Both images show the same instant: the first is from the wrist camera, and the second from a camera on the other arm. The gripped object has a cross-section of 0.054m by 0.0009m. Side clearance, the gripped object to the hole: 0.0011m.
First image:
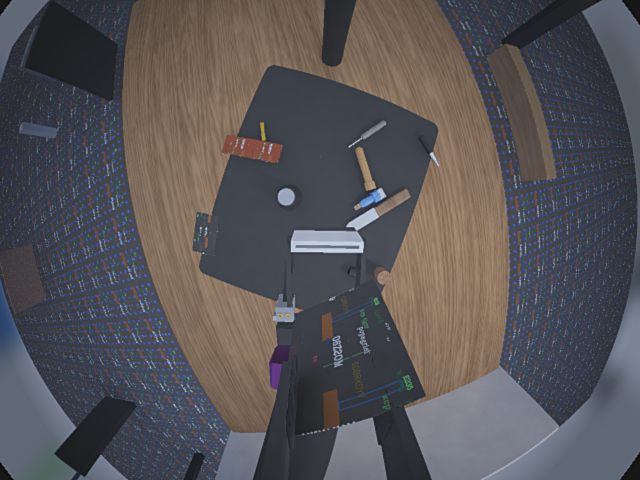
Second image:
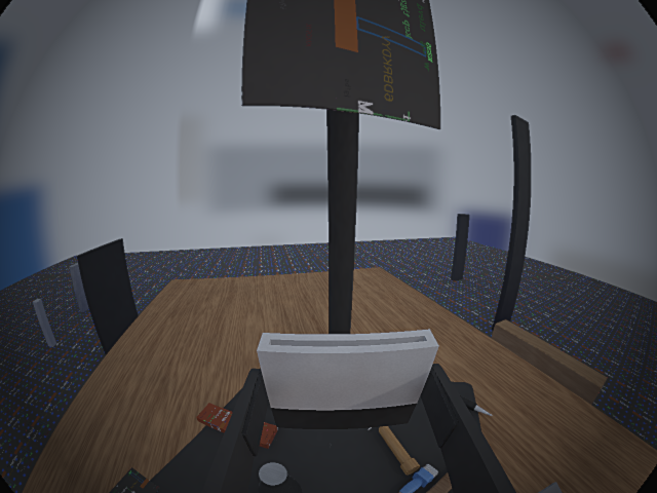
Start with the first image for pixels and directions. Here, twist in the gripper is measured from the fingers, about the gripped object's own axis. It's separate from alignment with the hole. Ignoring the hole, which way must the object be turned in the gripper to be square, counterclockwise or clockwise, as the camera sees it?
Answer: It must be turned clockwise in the gripper.
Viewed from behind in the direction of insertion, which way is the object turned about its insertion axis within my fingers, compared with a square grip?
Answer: Anticlockwise
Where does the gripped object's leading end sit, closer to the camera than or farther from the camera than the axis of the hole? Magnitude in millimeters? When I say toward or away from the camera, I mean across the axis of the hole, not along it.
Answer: Farther, 10 mm
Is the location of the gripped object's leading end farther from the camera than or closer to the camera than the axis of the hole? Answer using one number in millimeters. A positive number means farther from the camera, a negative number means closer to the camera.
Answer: 10
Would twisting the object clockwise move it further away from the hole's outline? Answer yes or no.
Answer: No
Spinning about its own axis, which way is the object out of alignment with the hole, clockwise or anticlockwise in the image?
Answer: It's out anticlockwise.
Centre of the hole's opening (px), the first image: (327, 246)
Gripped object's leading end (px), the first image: (333, 297)
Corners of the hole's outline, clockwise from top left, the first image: (295, 244), (359, 245), (359, 248), (295, 248)
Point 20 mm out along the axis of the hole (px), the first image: (328, 254)
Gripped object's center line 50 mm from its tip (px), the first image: (339, 354)
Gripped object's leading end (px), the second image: (367, 114)
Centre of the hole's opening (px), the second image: (349, 343)
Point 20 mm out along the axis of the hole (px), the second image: (353, 294)
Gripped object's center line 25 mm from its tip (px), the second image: (363, 20)
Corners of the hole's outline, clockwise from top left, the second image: (270, 339), (424, 335), (427, 340), (268, 344)
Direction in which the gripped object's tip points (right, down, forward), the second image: [0.01, 0.94, 0.33]
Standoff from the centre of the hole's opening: 70 mm
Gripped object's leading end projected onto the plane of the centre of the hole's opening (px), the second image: (354, 362)
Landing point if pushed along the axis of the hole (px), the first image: (328, 257)
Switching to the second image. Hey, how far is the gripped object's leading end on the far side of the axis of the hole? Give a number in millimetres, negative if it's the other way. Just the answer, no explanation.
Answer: -9
